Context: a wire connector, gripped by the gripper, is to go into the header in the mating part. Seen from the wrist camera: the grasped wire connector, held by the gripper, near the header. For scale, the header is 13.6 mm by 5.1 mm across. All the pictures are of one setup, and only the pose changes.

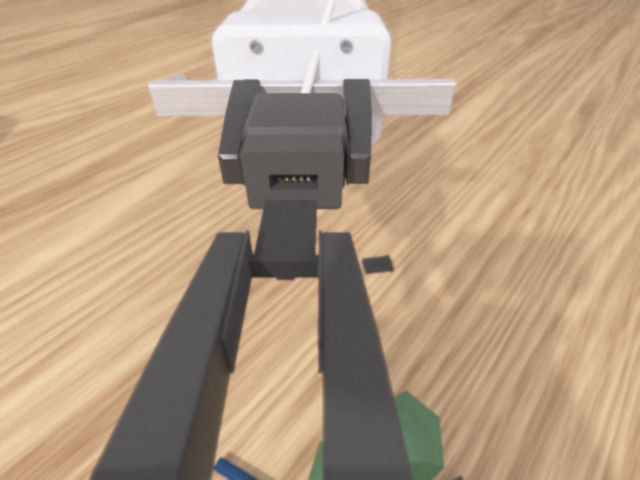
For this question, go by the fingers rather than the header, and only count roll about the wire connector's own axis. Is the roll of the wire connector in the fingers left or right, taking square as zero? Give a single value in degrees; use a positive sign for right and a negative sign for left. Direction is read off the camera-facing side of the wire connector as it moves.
0
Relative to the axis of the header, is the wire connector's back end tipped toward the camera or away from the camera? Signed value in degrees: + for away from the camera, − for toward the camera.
0
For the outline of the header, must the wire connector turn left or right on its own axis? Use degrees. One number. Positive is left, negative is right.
0

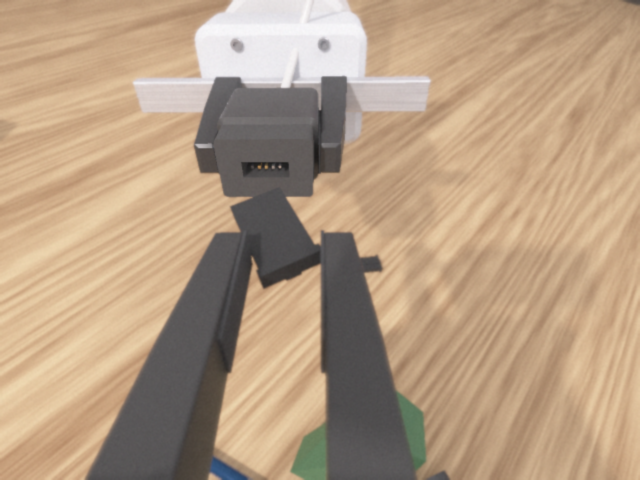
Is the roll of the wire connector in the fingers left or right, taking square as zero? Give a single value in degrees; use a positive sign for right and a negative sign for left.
-4
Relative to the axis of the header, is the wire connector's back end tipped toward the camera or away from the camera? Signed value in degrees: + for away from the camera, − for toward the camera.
3
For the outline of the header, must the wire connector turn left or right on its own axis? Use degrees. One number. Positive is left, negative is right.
-6
